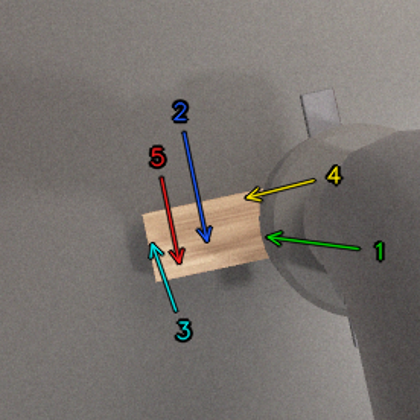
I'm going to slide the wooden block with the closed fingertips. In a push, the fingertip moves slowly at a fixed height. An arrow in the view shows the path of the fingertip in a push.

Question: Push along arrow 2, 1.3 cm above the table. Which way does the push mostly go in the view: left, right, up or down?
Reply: down

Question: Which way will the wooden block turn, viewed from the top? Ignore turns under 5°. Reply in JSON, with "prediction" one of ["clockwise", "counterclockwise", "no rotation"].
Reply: {"prediction": "counterclockwise"}
